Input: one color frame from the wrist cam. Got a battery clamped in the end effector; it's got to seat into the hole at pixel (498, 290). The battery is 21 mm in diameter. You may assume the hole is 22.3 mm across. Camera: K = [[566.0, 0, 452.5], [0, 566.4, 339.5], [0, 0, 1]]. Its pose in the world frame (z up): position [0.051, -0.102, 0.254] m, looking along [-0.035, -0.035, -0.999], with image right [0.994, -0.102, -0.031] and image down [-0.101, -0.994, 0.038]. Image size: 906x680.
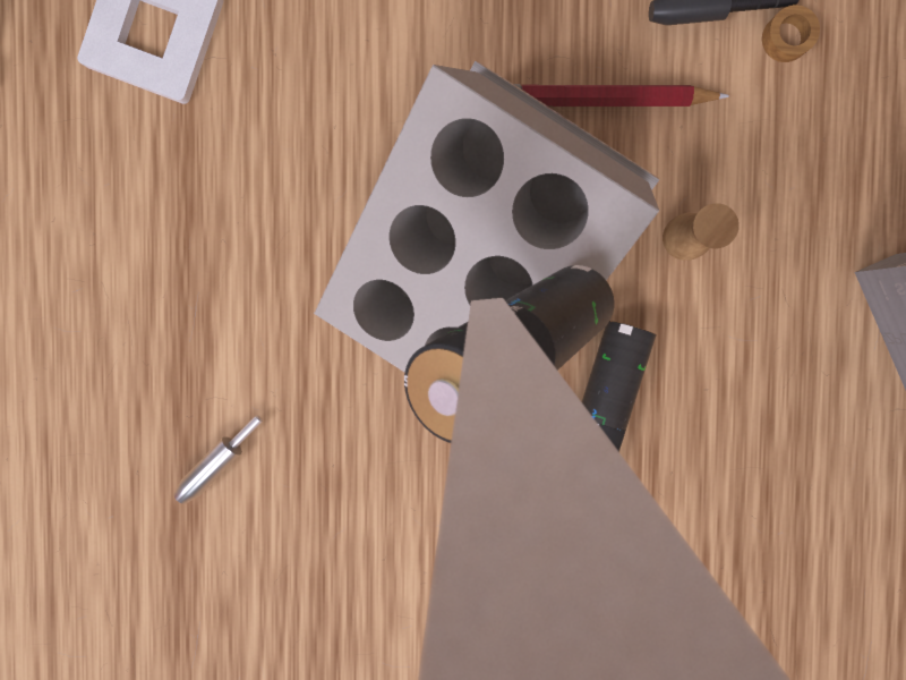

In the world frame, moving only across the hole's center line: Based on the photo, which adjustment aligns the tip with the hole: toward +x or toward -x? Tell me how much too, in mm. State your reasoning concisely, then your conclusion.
Move to the right ≈ -23.5 mm, along [0.89, -0.45, 0.09]
Move away from the viewer ≈ 9.6 mm, along [-0.38, -0.83, -0.40]
x: -23.5 × 0.89 + 9.6 × -0.38 = -24.6 mm
Answer: 24.6 mm -x
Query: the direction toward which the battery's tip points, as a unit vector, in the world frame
[0.53, 0.23, -0.81]
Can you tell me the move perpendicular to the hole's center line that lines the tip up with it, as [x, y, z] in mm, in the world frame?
[-24.6, 2.6, -6.1]
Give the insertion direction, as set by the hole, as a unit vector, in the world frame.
[0.26, 0.32, -0.91]
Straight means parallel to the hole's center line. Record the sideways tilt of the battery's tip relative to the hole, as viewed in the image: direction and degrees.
Right, 17°
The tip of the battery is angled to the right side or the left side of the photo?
It is angled to the right side.
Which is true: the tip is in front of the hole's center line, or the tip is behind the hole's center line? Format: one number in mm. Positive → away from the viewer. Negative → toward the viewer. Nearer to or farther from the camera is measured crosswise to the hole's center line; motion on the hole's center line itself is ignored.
-9.6
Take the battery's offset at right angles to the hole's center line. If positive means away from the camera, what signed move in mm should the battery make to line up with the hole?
+9.6 mm
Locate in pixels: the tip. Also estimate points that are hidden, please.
(578, 300)
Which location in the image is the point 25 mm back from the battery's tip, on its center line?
(543, 326)
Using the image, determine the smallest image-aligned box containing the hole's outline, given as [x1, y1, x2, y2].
[464, 255, 533, 322]
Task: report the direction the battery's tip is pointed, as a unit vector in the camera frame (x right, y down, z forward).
[0.53, -0.31, 0.79]
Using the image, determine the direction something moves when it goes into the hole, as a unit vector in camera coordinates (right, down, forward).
[0.25, -0.38, 0.89]
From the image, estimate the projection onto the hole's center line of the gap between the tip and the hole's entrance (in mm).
11.1
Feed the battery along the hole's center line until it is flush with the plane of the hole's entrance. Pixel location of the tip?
(580, 289)
